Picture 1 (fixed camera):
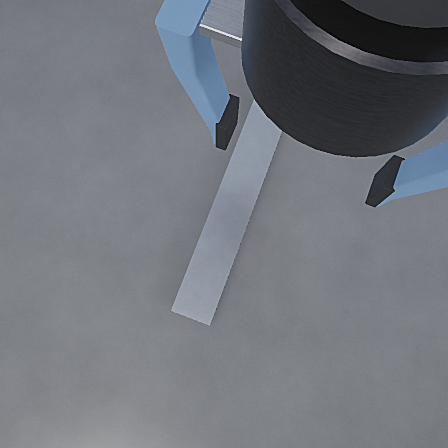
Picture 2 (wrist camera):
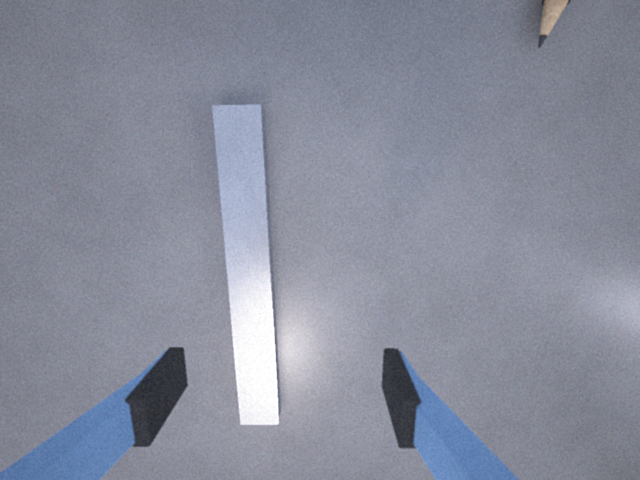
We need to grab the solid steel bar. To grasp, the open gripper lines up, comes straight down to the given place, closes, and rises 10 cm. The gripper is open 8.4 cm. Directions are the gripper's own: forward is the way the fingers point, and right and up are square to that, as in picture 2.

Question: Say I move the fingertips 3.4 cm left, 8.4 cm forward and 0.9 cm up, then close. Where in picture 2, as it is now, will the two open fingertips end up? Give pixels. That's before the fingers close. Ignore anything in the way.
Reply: [189, 278] and [310, 278]

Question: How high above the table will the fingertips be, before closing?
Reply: 0.5 cm

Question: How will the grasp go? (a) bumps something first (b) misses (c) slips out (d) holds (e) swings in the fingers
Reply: d

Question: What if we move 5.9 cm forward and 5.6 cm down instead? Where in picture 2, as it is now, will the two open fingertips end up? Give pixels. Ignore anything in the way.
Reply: [233, 384] and [360, 385]

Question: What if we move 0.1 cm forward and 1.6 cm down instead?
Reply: [191, 396] and [379, 397]

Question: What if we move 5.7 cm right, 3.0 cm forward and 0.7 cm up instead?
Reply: [319, 319] and [481, 320]
